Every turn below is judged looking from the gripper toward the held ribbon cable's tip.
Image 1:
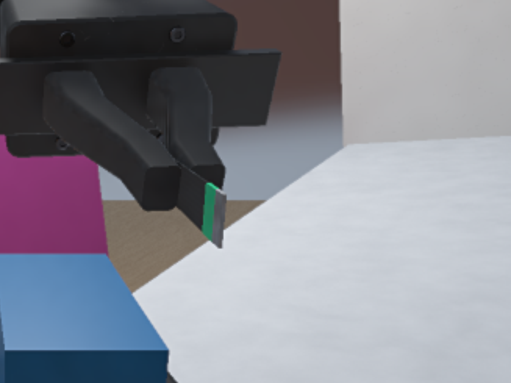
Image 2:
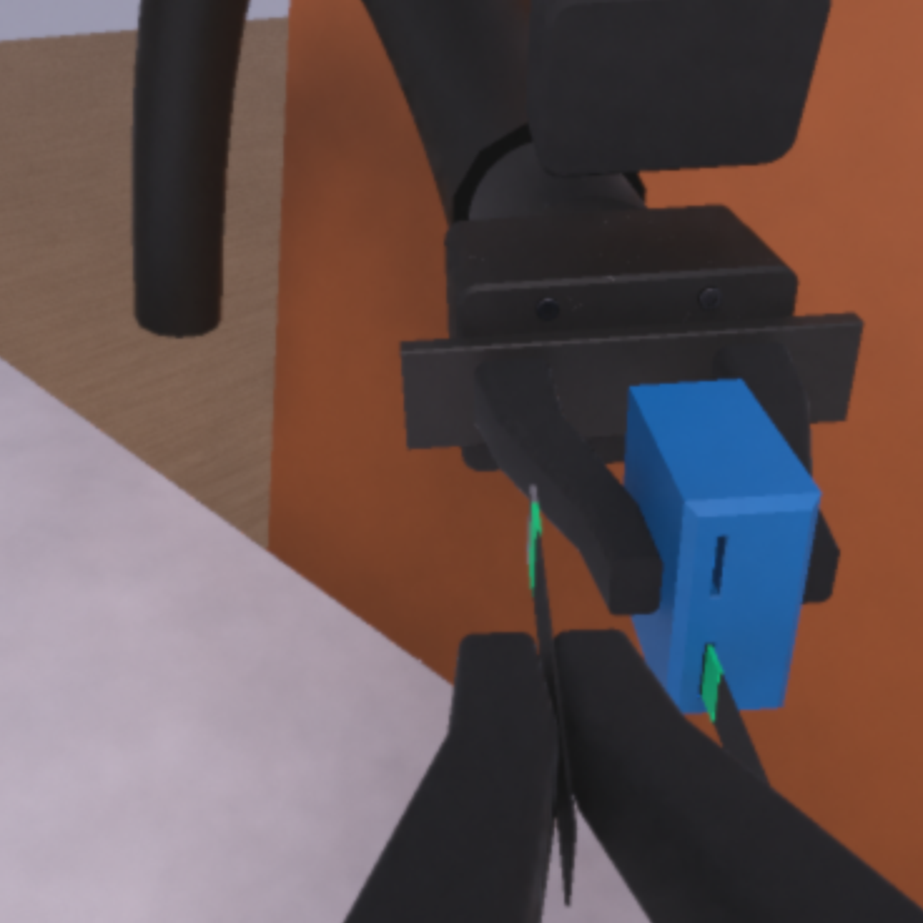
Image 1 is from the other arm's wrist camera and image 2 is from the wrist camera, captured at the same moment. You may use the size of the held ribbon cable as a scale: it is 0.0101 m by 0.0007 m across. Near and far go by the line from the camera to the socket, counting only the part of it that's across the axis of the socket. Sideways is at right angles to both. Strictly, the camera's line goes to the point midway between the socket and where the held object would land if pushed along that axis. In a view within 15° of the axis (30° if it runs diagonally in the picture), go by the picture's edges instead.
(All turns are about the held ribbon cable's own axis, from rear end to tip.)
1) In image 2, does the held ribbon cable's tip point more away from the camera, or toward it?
away
